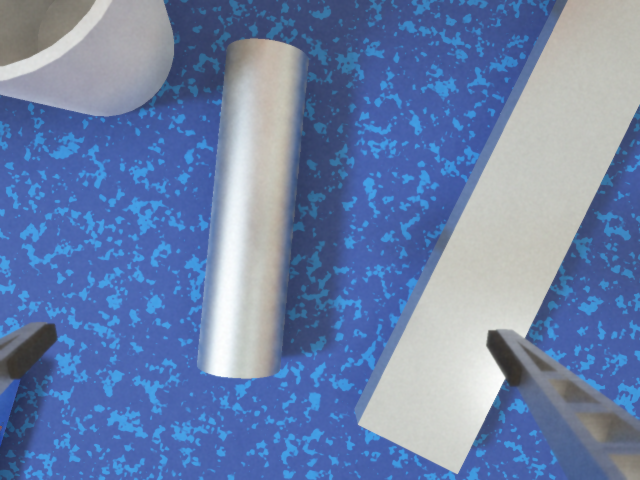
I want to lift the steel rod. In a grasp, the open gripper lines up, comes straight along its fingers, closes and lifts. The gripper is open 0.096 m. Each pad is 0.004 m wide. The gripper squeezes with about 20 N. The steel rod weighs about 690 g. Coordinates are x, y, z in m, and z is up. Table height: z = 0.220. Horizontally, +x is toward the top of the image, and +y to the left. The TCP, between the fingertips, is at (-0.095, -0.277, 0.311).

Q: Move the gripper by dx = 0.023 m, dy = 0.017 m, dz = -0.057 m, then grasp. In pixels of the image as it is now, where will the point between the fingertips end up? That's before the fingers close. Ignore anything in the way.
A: (238, 235)

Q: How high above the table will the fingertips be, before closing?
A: 0.035 m

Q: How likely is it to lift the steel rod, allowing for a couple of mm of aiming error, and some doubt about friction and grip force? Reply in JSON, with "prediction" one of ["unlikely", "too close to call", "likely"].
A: {"prediction": "unlikely"}

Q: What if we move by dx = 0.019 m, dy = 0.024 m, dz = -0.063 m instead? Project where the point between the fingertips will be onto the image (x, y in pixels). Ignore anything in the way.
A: (221, 246)

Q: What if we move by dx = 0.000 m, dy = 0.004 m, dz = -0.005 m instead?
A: (255, 330)

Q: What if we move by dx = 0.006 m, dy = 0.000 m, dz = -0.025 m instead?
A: (280, 295)
